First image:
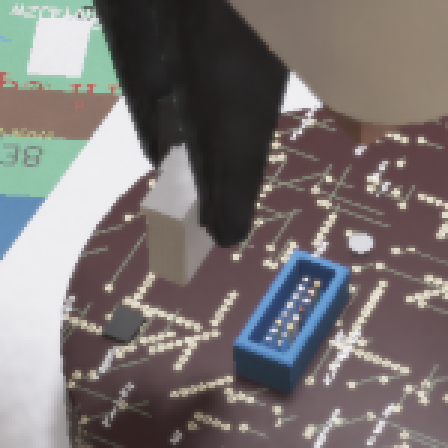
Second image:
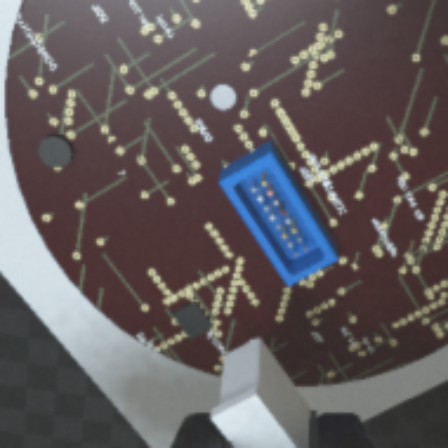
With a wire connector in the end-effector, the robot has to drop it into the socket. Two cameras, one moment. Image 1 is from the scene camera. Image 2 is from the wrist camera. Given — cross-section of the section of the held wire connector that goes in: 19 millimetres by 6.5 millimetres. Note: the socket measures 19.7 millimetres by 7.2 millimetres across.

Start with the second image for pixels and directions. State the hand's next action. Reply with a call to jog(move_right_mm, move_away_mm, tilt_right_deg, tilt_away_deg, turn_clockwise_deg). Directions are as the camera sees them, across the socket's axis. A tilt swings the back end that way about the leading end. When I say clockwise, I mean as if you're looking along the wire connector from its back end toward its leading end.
jog(1.3, -17.1, 0, 0, 0)

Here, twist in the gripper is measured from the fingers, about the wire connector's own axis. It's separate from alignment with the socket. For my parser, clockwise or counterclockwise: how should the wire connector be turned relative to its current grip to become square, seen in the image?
clockwise

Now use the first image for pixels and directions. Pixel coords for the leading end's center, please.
(195, 238)

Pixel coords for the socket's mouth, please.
(292, 304)

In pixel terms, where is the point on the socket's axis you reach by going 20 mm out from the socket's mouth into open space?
(291, 223)

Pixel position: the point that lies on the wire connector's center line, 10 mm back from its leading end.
(193, 195)

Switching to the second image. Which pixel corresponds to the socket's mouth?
(280, 223)

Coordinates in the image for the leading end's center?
(274, 391)

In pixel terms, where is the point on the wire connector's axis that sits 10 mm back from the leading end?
(274, 430)

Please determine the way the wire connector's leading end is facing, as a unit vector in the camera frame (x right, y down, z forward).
[-0.04, -0.47, 0.88]

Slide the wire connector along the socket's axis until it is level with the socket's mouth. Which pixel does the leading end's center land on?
(274, 311)

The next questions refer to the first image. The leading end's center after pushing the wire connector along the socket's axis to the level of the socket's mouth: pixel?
(200, 345)
